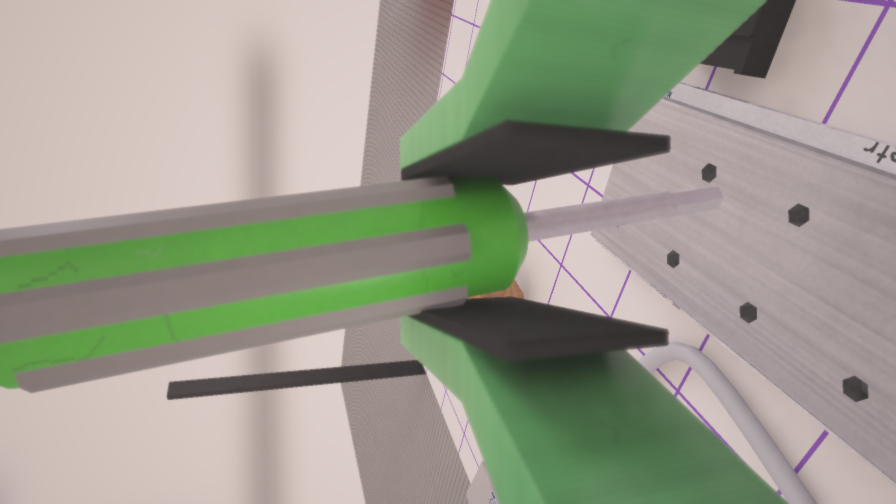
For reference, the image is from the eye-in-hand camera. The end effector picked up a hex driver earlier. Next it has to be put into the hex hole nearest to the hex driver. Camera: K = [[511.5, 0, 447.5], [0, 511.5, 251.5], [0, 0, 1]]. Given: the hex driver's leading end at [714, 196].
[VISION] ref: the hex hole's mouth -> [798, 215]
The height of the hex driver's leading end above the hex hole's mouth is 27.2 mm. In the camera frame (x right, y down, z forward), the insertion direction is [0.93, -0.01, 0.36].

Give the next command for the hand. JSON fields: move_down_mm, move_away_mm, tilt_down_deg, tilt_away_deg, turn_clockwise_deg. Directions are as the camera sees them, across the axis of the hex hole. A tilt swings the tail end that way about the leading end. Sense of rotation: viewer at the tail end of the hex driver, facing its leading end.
{"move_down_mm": 2.8, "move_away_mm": 4.0, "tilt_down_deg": -9, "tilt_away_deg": -2, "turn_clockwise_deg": 18}
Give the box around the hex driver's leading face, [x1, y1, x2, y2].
[704, 185, 724, 208]
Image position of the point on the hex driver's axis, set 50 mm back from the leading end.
[435, 241]
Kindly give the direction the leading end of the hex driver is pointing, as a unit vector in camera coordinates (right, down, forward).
[0.94, -0.16, 0.31]
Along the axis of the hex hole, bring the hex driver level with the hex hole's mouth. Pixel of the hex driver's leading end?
[821, 201]
